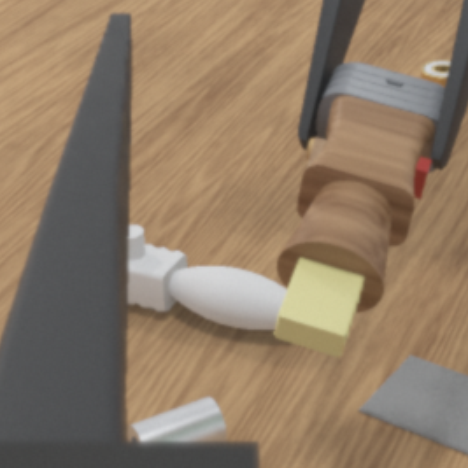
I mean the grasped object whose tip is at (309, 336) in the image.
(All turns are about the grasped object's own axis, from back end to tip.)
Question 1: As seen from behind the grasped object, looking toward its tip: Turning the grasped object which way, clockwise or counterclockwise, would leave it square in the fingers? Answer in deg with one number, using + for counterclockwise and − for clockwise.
-13.0

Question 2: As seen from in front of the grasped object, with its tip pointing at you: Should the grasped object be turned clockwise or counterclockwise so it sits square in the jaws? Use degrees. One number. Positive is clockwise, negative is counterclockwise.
-13.0

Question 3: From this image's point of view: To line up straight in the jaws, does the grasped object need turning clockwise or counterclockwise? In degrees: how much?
Counterclockwise, 13.0°
